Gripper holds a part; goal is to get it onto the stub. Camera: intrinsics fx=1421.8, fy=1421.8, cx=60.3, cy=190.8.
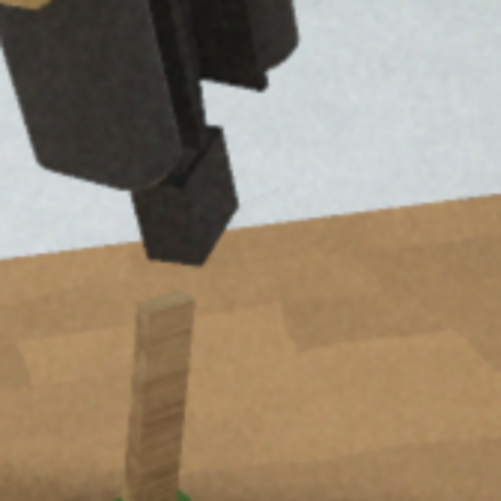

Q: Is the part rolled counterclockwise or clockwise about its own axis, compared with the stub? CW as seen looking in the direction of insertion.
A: Counterclockwise

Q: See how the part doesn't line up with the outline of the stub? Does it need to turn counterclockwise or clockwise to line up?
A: clockwise

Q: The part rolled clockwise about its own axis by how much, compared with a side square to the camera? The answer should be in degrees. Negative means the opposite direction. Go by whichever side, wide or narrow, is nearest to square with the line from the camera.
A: 32

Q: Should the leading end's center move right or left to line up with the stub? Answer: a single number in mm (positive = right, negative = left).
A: -3.5

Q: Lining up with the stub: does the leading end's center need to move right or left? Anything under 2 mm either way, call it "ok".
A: Left

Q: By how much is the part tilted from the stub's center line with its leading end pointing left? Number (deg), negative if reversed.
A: -15

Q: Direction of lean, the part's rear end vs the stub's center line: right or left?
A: Left

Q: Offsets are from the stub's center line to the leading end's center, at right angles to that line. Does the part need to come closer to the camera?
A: No.

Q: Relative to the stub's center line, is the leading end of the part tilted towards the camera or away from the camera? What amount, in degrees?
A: Away, 14°

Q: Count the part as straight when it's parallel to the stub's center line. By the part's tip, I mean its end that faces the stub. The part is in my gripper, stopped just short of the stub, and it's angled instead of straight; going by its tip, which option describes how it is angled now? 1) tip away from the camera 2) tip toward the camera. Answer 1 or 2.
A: 1

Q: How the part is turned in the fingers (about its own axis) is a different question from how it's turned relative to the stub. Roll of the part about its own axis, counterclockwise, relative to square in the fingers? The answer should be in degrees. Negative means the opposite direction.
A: 11

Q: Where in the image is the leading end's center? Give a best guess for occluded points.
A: (194, 233)

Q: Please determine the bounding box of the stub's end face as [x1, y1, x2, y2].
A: [135, 289, 197, 313]

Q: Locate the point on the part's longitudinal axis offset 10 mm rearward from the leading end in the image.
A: (182, 183)

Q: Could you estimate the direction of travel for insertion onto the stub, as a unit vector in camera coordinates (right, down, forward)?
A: [-0.05, 0.92, 0.39]

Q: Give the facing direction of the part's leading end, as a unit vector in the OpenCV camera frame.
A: [0.24, 0.80, 0.56]

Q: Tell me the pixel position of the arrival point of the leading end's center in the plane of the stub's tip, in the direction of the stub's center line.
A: (186, 313)

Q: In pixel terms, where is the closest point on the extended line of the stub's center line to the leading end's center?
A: (173, 221)
